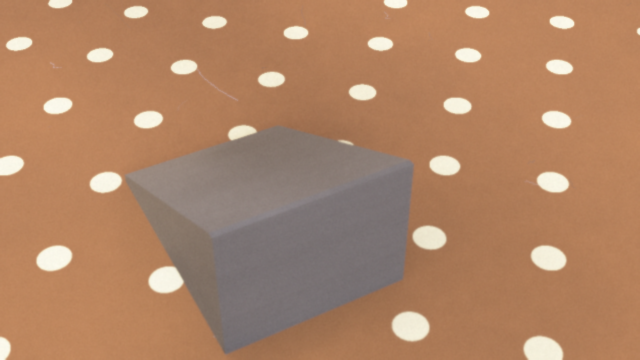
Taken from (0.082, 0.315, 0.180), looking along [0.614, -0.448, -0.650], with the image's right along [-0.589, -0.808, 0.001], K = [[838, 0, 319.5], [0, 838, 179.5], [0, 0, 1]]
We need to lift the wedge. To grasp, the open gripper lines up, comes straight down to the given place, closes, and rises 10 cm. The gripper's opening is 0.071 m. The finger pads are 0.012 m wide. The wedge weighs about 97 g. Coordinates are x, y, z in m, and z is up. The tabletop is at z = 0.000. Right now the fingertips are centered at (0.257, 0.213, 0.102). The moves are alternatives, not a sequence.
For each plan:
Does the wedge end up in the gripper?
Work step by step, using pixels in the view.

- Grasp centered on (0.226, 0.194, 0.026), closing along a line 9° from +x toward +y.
Open fingertips: (281, 112) and (462, 223)
Their height above the table: 0.026 m
Way in: clear.
The fingers overlap it by 0.016 m from their tips.
They meet a corner or a slope.
That's too steep for friction to hold.
Answer: No

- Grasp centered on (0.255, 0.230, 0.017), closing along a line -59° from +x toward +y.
Open fingertips: (145, 259) and (261, 116)
Their height above the table: 0.017 m
Way in: clear.
The fingers overlap it by 0.013 m from their tips.
They meet a corner or a slope.
That's too steep for friction to hold.
Answer: No
